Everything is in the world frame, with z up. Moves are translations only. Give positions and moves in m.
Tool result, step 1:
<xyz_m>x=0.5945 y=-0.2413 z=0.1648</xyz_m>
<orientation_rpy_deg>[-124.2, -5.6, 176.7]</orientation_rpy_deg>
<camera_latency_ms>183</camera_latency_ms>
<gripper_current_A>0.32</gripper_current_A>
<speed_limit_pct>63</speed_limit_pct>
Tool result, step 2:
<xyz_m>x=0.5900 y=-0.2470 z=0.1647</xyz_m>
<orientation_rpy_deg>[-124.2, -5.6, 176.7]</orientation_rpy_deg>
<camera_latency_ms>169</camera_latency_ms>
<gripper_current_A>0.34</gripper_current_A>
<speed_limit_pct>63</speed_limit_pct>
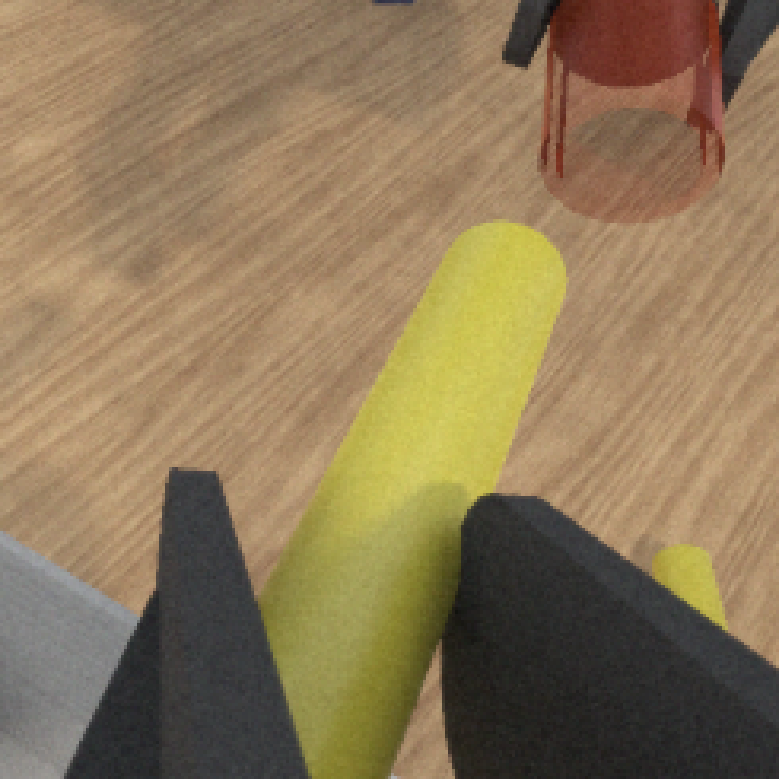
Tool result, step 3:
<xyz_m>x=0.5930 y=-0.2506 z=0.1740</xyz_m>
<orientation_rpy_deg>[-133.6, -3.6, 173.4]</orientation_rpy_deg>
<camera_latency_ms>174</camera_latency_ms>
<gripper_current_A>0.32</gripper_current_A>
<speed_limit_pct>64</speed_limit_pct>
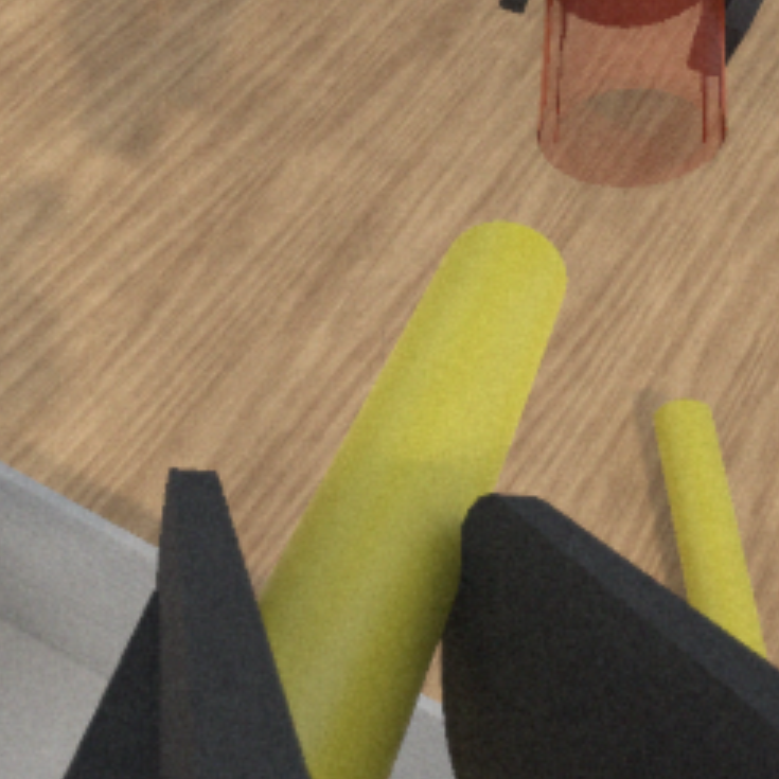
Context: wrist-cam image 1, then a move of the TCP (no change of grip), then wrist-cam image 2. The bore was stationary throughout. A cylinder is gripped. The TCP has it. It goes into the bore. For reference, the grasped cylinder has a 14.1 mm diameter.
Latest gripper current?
0.32 A
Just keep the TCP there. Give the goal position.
x=0.5930 y=-0.2506 z=0.1740
